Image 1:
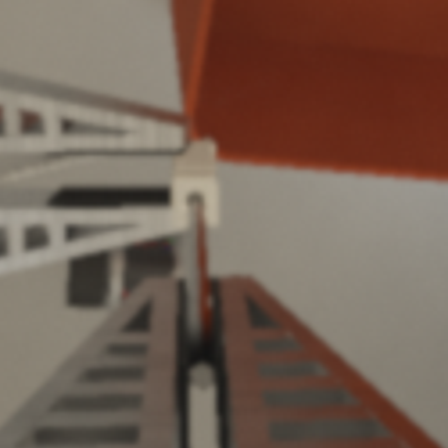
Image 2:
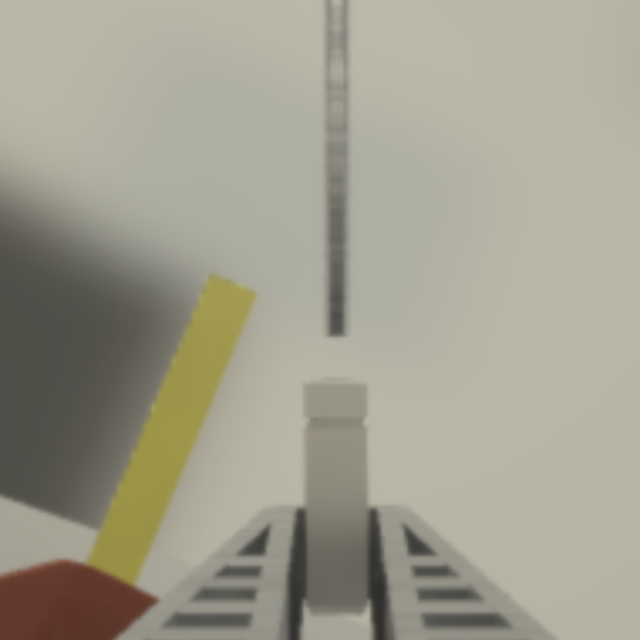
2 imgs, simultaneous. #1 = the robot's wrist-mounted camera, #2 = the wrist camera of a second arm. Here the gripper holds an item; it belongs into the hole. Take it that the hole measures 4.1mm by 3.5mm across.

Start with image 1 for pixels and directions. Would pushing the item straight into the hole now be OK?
Yes. It's lined up and straight, so guide it straight in.
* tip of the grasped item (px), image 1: (196, 211)
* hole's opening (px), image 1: (195, 202)
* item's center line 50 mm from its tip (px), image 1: (199, 308)
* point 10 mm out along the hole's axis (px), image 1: (196, 217)
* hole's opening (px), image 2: (336, 378)
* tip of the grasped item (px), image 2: (336, 336)
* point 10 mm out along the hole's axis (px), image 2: (336, 310)
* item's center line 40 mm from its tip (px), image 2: (336, 73)
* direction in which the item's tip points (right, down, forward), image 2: [0.00, 0.99, -0.14]
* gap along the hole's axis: 6.1 mm
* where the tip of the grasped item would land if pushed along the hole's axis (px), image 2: (336, 378)
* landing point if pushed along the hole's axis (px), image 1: (195, 202)
